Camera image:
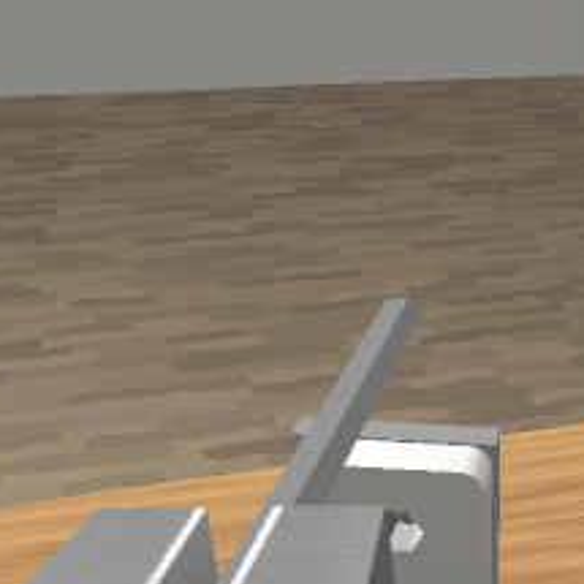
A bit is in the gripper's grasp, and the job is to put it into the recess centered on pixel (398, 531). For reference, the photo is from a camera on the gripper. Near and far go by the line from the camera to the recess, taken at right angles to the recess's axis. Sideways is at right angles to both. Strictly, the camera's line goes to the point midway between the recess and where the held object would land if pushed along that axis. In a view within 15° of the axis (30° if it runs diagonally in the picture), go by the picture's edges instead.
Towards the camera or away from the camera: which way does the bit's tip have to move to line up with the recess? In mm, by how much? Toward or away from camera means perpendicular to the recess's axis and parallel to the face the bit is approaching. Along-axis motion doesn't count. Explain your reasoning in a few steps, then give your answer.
Tip at (400, 315), recess at (398, 531)
Gap along the axis ≈ 1.3 mm
Pushed straight in, it lands at (401, 312)
Its miss has a component of 203.9 px towards the camera
Scale that way ≈ 5.77 px/mm
Offset = 203.9 / 5.77 = 35.3 mm
Answer: away, 35.3 mm
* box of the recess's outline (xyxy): [377, 514, 418, 548]
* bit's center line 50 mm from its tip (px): (315, 466)
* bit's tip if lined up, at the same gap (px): (396, 535)
